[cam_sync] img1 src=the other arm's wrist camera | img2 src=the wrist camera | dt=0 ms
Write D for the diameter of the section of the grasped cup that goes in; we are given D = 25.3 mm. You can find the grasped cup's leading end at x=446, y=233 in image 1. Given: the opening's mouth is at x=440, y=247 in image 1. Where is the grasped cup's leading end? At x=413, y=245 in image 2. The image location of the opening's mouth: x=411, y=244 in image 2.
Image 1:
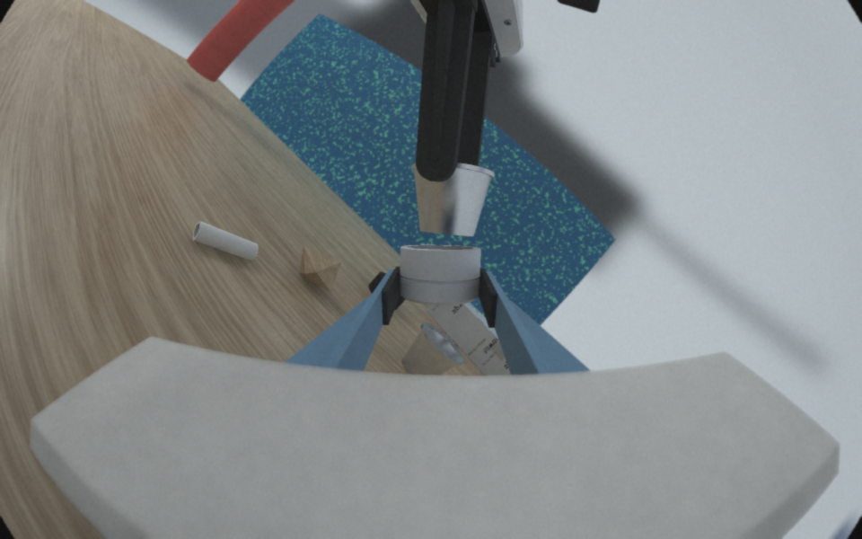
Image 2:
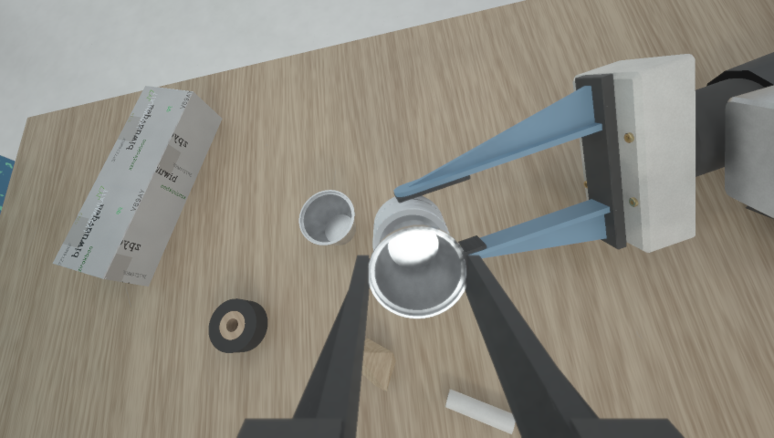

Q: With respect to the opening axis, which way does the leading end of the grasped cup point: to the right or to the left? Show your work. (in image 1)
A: Leading end at x=446, y=233
20 mm back along its center line: x=450, y=191
If it were straight, that would be at x=447, y=191
The difference has a component of 3.2 px to the right
At about 2.12 px/mm, that's 3.2 / 2.12 = 1.5 mm
Its back end leans asin(1.5 / 20) = 4° that way, so its leading end points to the left
So: Left
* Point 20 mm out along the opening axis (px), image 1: x=441, y=205
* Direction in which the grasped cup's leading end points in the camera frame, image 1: [-0.09, 0.99, 0.14]
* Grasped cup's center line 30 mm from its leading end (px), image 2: x=418, y=274
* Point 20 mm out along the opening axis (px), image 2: x=415, y=265
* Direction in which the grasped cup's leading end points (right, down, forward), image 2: [0.00, -0.29, 0.96]
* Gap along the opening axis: 6.6 mm
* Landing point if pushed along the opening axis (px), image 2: x=412, y=239
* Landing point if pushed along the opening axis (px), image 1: x=446, y=247
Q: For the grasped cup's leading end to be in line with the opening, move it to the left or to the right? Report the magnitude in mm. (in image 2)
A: Left, 0.6 mm
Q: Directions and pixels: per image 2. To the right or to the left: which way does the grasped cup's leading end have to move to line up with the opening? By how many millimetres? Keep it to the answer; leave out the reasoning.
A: Left, 0.6 mm
